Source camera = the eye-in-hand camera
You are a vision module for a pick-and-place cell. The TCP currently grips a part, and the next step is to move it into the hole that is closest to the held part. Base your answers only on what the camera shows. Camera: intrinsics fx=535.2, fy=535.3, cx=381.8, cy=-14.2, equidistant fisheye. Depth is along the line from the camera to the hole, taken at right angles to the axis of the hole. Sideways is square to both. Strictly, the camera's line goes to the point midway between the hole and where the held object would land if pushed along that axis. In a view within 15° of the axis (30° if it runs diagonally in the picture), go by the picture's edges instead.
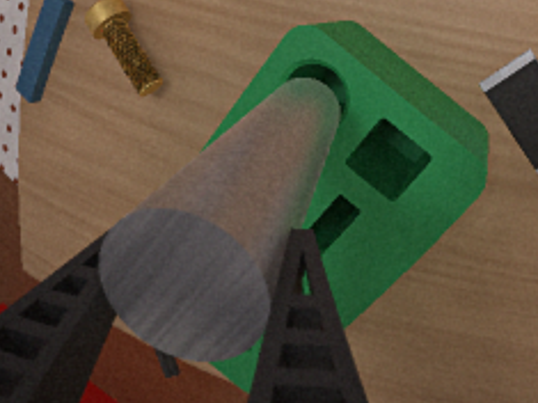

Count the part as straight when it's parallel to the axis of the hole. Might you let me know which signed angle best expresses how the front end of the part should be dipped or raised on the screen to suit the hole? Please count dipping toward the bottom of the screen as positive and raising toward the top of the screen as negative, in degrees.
+6°

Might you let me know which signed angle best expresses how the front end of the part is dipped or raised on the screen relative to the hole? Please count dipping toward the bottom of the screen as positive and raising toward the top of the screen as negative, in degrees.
-6°

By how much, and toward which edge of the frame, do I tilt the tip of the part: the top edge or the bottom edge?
6° toward the bottom edge

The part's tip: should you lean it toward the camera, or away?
toward

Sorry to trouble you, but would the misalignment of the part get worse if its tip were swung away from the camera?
Yes

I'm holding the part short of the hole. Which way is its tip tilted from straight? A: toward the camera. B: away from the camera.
B

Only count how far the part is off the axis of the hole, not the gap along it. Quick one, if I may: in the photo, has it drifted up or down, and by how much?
Down, 3.5 mm
